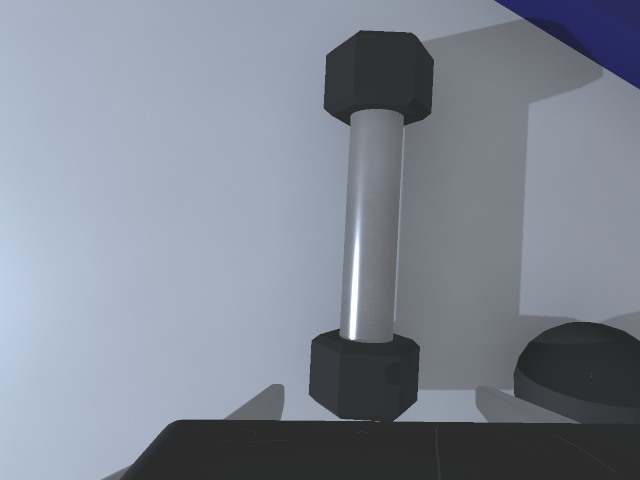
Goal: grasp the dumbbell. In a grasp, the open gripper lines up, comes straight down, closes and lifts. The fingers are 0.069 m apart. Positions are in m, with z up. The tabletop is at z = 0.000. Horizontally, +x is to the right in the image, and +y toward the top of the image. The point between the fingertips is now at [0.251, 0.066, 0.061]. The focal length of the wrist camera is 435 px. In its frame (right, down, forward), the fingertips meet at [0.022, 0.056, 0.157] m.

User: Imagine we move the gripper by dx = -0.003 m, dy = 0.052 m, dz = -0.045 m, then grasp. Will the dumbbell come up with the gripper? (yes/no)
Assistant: yes
